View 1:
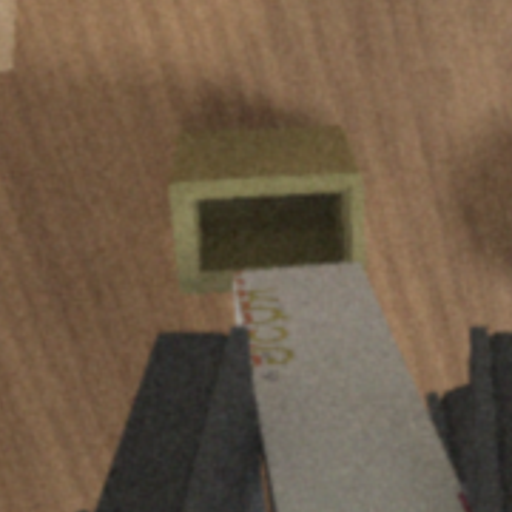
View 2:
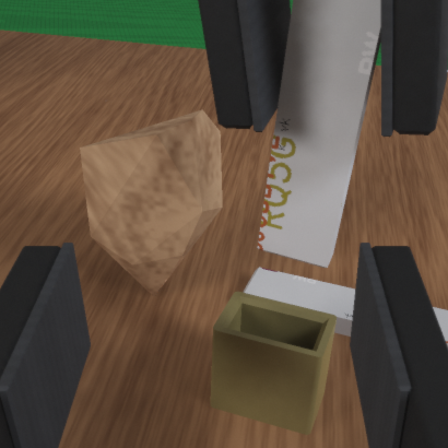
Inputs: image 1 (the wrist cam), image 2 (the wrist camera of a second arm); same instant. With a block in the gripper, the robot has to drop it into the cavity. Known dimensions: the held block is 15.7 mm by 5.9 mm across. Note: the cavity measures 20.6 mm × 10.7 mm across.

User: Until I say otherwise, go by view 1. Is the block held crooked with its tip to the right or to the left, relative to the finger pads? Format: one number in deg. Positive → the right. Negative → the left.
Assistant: -12

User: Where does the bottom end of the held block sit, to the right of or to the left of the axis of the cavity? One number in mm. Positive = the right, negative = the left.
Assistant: 3

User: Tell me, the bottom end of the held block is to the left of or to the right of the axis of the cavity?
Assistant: Right

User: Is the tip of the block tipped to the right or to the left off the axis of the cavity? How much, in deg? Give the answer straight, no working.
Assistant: Left, 3 degrees

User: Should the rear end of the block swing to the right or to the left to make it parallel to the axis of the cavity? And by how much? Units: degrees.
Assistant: Left, 3 degrees
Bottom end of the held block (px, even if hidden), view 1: (297,286)
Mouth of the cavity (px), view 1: (270,234)
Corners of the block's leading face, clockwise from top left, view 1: (239,276), (351,266), (353,296), (242,306)
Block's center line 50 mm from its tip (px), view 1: (362,498)
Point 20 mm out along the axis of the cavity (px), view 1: (276,289)
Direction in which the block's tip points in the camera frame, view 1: [-0.21, -0.44, 0.88]
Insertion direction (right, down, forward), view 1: [-0.15, -0.44, 0.89]
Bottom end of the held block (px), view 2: (294,254)
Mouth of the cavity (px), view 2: (276,322)
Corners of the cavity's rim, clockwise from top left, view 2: (242,299), (323,319), (312,347), (227,325)
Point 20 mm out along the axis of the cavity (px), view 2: (283,250)
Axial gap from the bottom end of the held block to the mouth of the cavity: 20 mm
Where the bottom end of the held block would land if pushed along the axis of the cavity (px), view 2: (286,324)
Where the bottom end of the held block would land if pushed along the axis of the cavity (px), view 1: (289,232)
